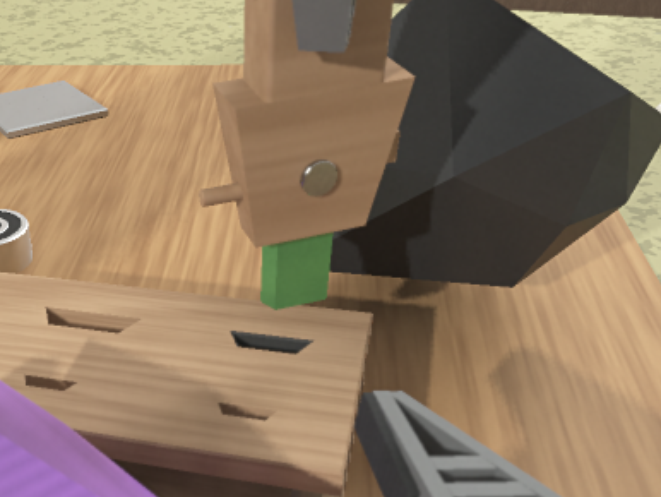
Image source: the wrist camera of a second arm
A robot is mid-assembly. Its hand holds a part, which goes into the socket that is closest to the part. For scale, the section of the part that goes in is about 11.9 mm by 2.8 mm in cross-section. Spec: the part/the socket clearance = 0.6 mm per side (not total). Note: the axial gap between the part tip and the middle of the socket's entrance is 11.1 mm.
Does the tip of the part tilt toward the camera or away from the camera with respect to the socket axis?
Away

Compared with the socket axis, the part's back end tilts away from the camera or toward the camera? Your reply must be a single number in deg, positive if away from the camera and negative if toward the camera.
-4

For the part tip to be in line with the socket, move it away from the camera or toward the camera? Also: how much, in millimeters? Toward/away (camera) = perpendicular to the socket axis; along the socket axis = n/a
3.7 mm away

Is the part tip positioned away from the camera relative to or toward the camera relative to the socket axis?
Toward

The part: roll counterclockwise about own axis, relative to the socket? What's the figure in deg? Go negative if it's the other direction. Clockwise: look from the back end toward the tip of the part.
32

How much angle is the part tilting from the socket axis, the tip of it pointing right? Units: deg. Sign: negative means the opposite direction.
0
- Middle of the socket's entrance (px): (268, 342)
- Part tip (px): (297, 300)
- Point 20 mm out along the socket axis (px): (274, 240)
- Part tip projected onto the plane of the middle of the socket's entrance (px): (293, 355)
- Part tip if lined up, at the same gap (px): (271, 288)
